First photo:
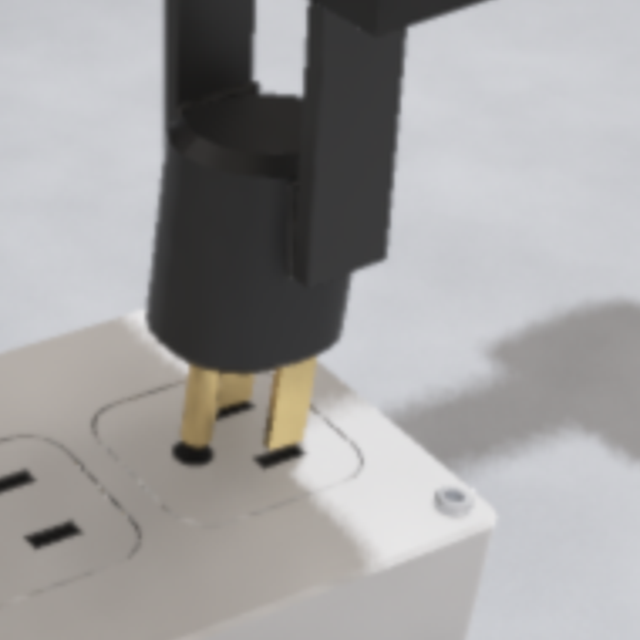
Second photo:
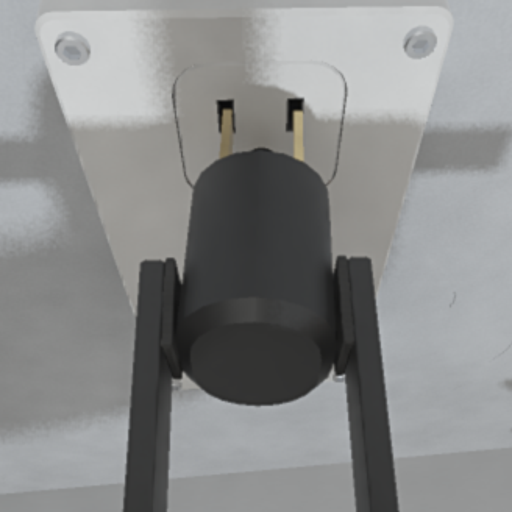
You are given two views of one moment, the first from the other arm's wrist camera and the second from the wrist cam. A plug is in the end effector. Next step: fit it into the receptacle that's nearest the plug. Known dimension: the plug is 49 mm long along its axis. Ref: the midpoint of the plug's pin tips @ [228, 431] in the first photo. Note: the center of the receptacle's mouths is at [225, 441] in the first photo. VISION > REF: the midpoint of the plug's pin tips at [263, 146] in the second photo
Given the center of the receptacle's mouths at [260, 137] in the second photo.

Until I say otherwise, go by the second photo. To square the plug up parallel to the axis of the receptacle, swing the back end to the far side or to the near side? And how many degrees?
far side, 4°

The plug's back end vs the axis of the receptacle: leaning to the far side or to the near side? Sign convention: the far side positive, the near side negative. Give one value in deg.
-4

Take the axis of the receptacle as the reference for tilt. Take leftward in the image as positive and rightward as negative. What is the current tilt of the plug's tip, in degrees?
-4°

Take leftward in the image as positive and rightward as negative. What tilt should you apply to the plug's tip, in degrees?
4°

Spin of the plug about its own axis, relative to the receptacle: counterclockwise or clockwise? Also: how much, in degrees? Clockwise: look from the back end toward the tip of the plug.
0°

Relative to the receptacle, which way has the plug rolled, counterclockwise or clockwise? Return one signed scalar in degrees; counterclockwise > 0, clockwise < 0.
0
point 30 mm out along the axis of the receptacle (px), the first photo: [247, 272]
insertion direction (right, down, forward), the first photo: [-0.01, 0.82, 0.57]
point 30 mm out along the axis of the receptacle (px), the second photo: [269, 264]
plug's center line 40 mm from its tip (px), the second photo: [257, 317]
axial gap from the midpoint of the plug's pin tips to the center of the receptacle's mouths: 2.3 mm
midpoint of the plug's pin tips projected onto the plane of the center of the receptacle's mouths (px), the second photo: [262, 137]
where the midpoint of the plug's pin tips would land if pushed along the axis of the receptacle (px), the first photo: [226, 443]
